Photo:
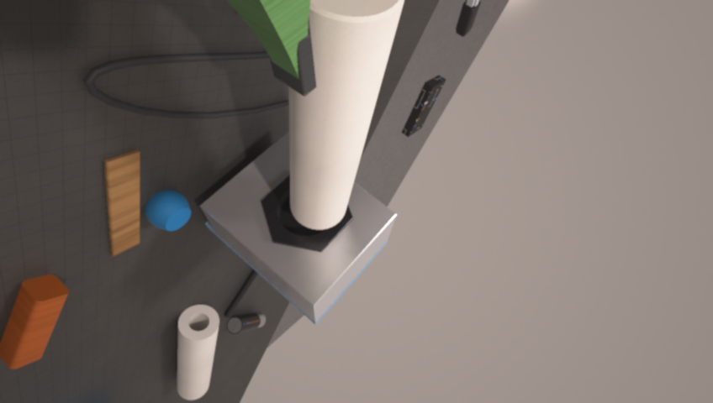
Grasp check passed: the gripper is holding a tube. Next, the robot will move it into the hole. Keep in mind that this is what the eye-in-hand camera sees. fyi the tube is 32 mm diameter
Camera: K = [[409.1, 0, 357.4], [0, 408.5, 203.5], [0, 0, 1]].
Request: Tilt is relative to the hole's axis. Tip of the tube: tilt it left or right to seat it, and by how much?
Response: Right by 4°
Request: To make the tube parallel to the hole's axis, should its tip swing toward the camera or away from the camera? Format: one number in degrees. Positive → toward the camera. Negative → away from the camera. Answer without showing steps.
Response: 2
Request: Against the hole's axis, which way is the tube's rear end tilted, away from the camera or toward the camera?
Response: toward
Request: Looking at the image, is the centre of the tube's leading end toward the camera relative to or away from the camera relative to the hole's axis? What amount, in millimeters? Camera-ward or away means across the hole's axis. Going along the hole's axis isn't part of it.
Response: toward, 3 mm
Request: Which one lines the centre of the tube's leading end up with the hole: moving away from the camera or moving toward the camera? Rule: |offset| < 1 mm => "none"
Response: away
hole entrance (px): (306, 209)
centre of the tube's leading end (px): (318, 203)
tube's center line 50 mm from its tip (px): (324, 156)
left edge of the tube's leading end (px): (290, 204)
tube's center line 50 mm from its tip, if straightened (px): (317, 154)
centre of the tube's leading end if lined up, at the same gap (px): (306, 200)
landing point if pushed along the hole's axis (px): (318, 212)
